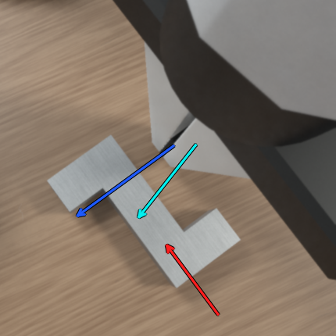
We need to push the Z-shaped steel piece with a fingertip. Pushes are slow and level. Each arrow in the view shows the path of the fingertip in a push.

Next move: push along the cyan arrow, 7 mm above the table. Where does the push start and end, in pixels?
From (195, 144) to (138, 216)

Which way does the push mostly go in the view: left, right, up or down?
down

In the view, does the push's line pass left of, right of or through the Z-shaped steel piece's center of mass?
Through it

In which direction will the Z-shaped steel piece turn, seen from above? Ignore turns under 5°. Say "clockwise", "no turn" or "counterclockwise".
no turn
